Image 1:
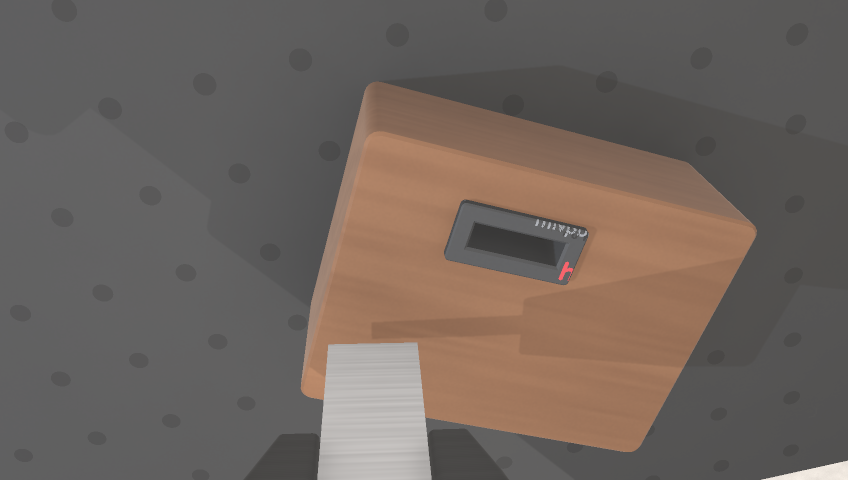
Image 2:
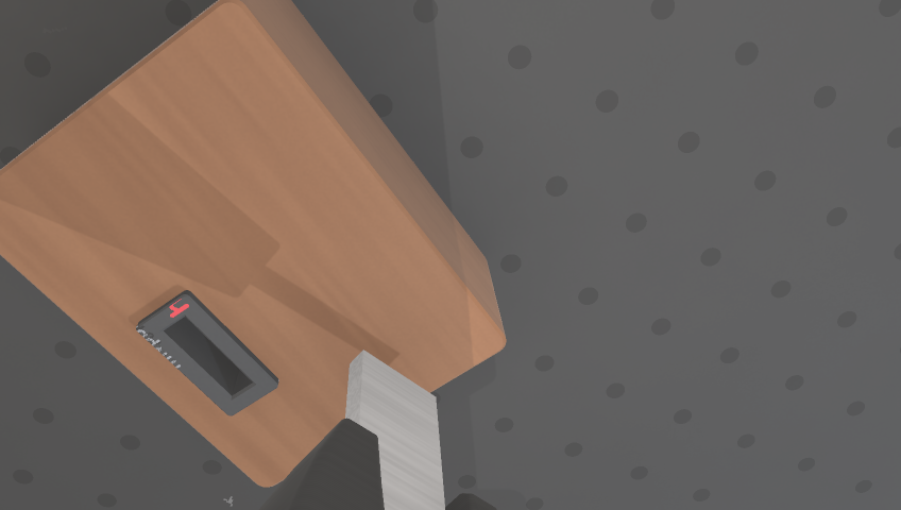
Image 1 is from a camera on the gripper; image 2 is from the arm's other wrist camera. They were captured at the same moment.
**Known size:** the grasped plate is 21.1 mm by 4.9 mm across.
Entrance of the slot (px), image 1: [517, 246]
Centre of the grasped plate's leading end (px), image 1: [373, 351]
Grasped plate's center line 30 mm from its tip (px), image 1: [374, 440]
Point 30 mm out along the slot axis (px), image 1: [545, 318]
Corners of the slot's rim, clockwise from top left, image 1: [475, 224], [566, 244], [556, 267], [467, 247]
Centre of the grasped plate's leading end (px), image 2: [393, 380]
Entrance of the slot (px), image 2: [208, 358]
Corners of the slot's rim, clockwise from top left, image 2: [162, 332], [184, 317], [252, 384], [231, 397]
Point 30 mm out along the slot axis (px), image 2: [176, 448]
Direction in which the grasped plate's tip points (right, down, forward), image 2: [-0.07, -0.46, 0.88]
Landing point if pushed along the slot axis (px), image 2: [393, 364]
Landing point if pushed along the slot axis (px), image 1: [372, 336]
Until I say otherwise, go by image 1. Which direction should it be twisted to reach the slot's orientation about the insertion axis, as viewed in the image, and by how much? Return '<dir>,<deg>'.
clockwise,15
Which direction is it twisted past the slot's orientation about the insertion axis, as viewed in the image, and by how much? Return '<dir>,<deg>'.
counterclockwise,15
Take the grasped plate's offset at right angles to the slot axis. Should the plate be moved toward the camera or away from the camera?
toward the camera
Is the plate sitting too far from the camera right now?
Yes
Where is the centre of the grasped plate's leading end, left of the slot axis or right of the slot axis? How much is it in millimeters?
Left, 37.9 mm
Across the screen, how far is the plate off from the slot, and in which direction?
37.9 mm to the left
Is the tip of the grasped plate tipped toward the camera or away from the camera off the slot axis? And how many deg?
0°
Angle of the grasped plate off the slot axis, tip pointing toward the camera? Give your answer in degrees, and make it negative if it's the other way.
0
